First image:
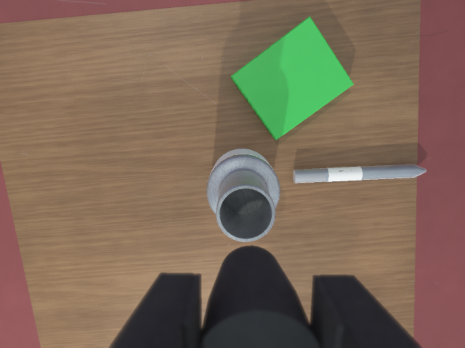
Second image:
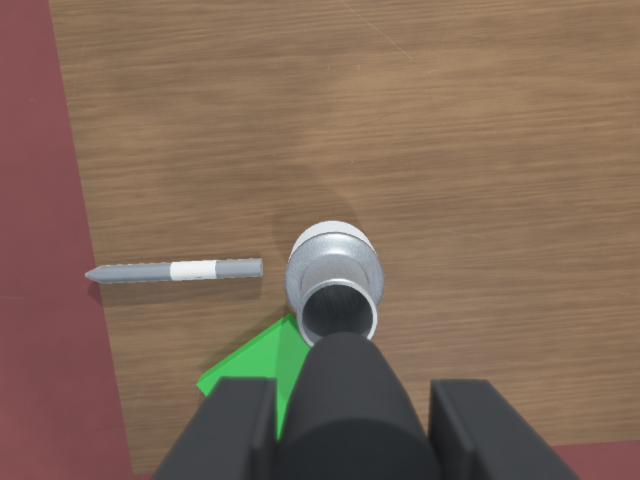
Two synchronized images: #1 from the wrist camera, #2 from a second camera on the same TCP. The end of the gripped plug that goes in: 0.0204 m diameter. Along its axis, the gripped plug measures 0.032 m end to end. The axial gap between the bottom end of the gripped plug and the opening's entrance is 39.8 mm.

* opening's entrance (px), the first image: [245, 214]
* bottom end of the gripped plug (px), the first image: [250, 273]
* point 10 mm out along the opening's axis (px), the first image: [246, 222]
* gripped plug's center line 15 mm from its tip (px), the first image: [253, 307]
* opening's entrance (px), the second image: [337, 318]
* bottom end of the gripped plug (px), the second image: [344, 371]
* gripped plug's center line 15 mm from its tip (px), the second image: [348, 415]
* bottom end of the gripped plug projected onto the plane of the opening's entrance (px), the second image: [337, 304]
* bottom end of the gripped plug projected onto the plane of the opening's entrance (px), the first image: [245, 224]

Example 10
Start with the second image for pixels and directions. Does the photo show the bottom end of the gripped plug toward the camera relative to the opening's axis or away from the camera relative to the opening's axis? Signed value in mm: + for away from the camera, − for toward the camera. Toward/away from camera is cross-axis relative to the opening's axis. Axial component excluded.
-4

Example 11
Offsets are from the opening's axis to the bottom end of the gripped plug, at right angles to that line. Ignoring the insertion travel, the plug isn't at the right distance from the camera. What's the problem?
It's too close to the camera.

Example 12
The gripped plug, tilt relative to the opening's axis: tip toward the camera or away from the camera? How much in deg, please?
0°

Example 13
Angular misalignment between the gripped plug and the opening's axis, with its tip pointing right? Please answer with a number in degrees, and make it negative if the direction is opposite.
0

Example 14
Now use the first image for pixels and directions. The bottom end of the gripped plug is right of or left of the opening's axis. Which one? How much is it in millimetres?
1 mm left

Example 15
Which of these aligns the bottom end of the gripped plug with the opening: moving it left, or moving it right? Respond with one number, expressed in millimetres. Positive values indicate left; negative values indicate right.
-1
